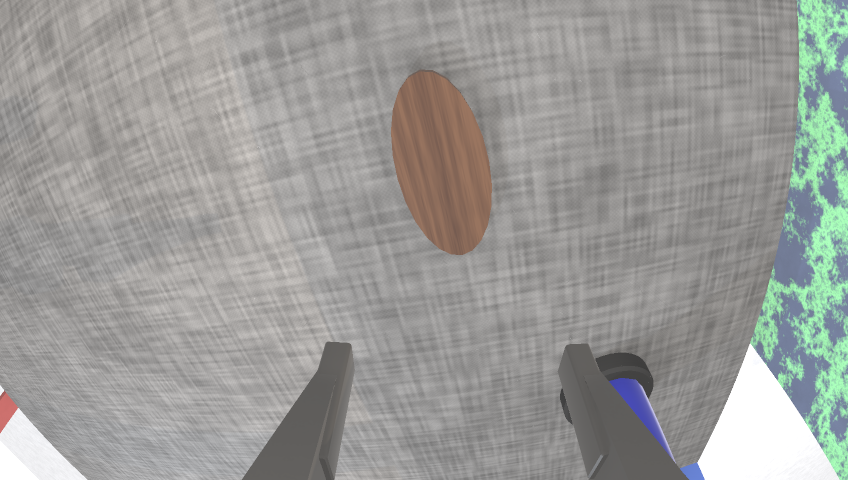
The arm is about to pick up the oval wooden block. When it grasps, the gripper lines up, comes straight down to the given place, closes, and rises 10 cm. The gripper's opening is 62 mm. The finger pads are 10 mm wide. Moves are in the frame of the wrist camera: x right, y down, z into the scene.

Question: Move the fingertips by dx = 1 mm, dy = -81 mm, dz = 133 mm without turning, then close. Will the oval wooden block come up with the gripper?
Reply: Yes.
